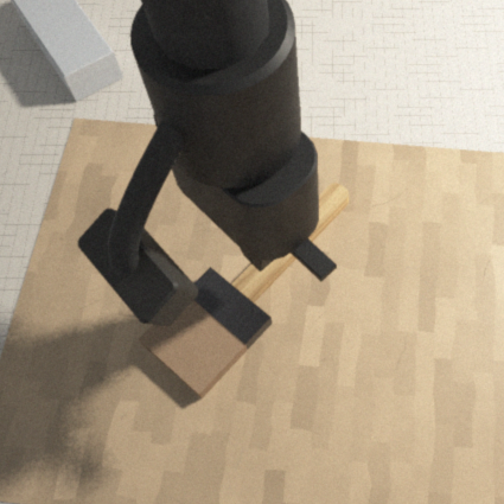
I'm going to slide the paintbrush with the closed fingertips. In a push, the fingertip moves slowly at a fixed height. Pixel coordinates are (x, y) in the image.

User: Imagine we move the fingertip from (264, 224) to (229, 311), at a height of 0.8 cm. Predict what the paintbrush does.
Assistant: It slides along with almost no turn.
